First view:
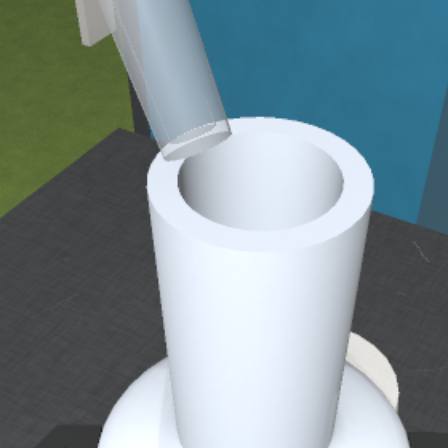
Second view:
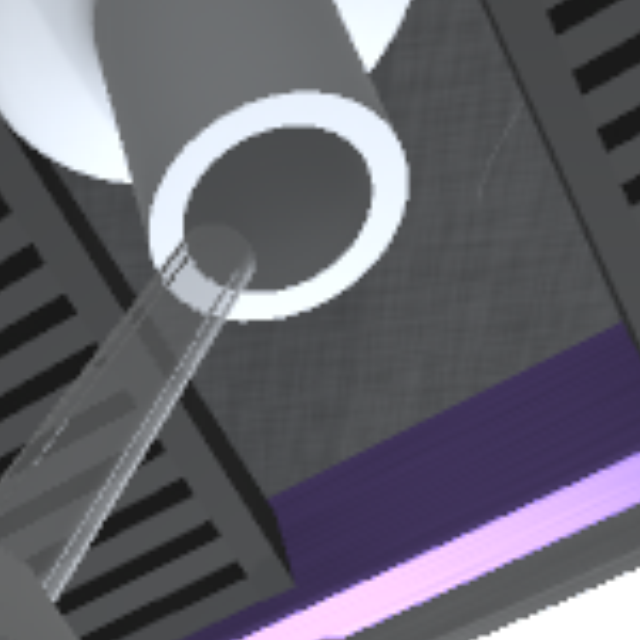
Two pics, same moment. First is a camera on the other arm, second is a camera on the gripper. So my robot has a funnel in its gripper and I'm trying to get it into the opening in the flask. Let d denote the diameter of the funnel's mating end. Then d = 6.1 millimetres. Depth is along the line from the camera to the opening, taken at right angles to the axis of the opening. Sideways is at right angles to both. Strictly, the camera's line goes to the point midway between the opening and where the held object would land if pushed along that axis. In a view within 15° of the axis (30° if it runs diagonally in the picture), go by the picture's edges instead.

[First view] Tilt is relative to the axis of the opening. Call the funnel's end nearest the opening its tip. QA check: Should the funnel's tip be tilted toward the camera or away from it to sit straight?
The tip should be tilted 20° away from the camera.

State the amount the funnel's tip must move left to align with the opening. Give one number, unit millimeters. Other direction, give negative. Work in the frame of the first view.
-4.3

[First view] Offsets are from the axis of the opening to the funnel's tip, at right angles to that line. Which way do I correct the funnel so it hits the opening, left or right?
right

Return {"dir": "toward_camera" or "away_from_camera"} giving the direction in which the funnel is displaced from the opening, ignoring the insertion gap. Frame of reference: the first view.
{"dir": "away_from_camera"}

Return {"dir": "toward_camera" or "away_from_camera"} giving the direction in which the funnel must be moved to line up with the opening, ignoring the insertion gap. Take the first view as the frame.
{"dir": "toward_camera"}

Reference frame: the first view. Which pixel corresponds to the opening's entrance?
(260, 178)

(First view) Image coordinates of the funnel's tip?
(197, 146)

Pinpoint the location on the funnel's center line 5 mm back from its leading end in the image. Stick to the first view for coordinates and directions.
(168, 68)

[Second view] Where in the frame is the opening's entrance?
(276, 212)

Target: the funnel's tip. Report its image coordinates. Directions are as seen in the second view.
(215, 260)

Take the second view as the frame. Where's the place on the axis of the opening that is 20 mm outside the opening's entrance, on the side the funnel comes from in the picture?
(345, 402)

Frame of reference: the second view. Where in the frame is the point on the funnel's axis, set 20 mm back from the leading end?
(107, 418)

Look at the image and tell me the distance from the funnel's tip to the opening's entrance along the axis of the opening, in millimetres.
2.0

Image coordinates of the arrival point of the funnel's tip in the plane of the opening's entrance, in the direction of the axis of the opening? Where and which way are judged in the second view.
(209, 243)

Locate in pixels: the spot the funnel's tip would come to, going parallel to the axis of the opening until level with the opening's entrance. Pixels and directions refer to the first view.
(199, 172)
